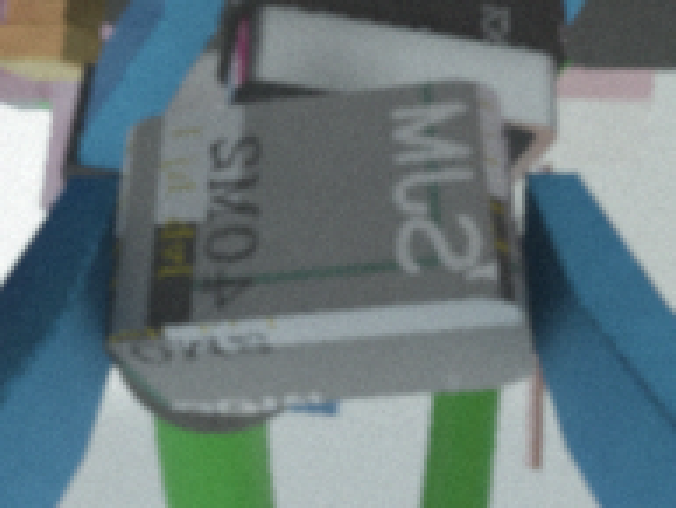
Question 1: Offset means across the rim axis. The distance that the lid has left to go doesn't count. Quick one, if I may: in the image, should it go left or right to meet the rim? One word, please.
right
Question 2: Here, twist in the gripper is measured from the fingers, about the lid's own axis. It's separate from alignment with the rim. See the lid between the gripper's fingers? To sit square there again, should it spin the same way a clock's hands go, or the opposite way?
It should spin the same way as a clock's hands, by 12°.
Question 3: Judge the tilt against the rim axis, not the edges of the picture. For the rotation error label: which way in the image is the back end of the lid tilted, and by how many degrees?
Right, 5°
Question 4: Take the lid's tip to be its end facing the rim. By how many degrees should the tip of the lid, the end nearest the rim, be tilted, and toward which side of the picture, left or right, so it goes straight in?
5° to the right
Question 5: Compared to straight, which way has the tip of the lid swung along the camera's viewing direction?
Away from the camera
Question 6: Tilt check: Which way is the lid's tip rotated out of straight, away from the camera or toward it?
The tip is rotated 5° away from the camera.
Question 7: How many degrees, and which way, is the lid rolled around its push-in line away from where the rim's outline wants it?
24° counterclockwise.
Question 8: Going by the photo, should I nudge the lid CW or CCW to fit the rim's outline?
Nudge it 24° CW.
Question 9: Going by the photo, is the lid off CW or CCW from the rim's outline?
It's off 24° CCW.
